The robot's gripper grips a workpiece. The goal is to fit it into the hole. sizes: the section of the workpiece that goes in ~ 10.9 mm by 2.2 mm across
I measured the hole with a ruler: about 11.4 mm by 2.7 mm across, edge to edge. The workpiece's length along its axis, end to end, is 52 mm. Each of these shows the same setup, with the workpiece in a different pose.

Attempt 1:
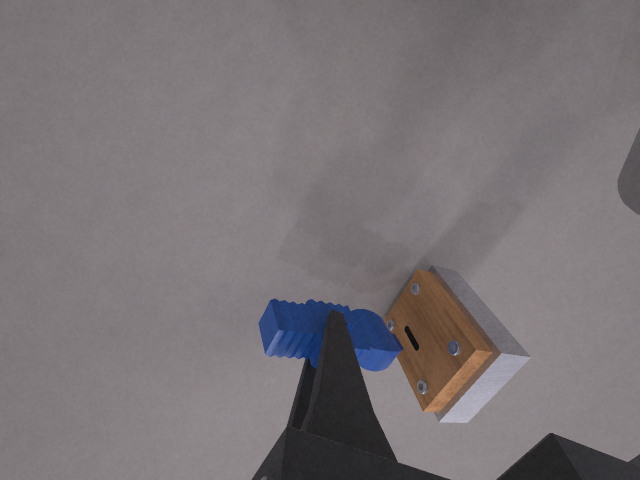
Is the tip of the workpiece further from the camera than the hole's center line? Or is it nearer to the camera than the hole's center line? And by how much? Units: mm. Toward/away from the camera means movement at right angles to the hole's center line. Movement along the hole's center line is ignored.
Further, 1.3 mm
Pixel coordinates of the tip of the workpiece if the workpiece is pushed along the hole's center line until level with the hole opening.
(408,343)
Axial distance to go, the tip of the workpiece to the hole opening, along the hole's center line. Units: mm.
5.1 mm

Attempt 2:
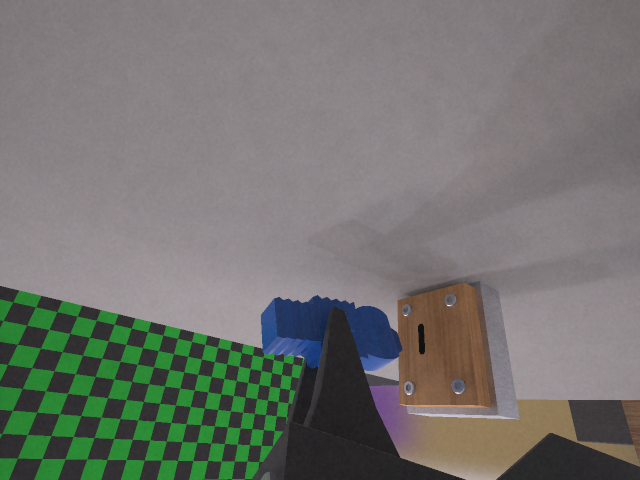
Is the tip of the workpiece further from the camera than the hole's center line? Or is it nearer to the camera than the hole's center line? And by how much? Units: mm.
Further, 4.2 mm
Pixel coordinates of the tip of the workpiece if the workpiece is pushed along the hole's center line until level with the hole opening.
(410,344)
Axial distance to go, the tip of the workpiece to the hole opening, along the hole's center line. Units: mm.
6.9 mm
